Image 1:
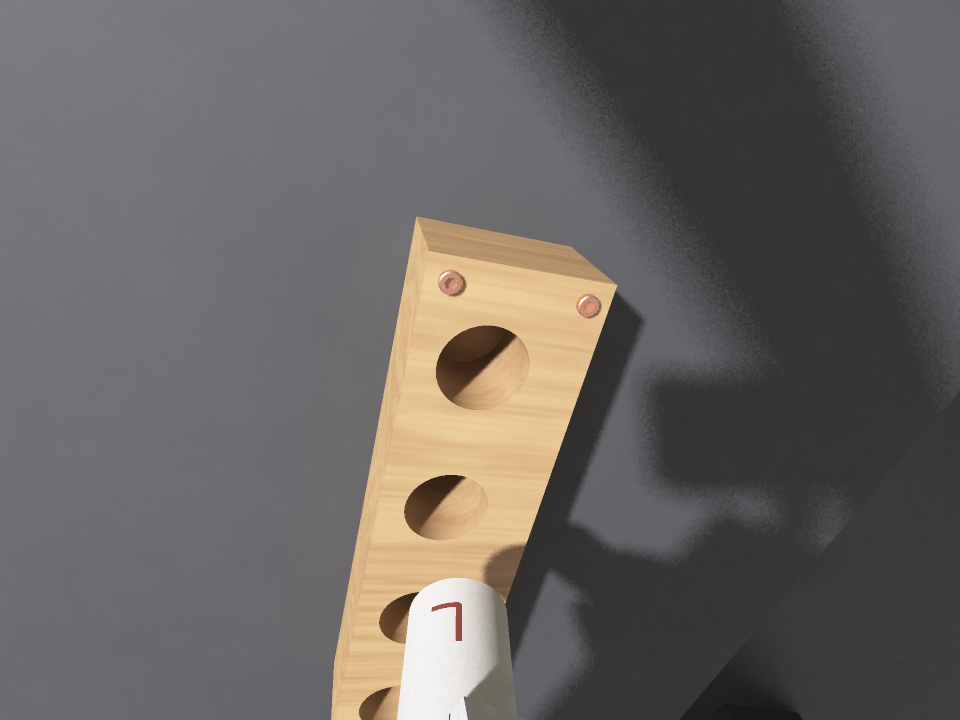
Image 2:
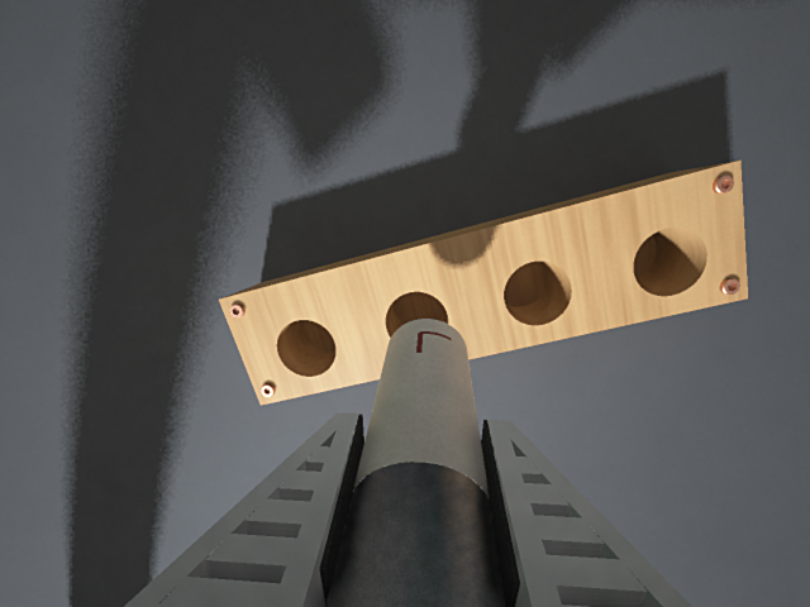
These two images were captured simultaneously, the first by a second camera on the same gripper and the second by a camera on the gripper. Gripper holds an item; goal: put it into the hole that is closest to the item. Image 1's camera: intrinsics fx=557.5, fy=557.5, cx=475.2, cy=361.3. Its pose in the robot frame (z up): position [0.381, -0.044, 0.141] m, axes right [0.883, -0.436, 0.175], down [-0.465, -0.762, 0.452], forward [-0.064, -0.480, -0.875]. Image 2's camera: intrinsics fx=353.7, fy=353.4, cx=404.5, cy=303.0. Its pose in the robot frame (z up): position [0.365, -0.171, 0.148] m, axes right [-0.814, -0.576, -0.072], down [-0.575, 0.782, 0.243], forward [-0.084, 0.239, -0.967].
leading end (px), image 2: (426, 353)
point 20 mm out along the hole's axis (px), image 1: (457, 568)
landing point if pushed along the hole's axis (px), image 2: (427, 321)
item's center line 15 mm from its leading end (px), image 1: (457, 677)
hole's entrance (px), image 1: (446, 508)
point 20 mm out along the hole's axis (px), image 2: (414, 343)
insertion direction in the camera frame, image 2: [0.07, -0.24, 0.97]
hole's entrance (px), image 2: (416, 322)
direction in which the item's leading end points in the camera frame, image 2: [0.08, -0.41, 0.91]
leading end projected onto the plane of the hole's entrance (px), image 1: (441, 519)

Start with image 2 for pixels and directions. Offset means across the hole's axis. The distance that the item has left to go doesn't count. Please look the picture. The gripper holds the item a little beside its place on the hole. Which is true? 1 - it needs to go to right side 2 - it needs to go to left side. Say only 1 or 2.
2

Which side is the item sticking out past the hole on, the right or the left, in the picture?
right
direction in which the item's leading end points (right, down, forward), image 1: [-0.02, -0.37, 0.93]

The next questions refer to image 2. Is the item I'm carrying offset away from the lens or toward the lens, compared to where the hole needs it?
It's offset toward the lens.

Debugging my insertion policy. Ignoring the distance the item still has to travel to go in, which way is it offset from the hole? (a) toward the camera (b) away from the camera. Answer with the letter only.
a
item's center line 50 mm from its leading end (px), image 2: (418, 555)

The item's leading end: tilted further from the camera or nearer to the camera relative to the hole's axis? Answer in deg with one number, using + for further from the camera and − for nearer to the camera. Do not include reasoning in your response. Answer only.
-10

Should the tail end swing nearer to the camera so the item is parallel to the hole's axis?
yes
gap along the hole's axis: 29 mm
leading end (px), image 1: (458, 614)
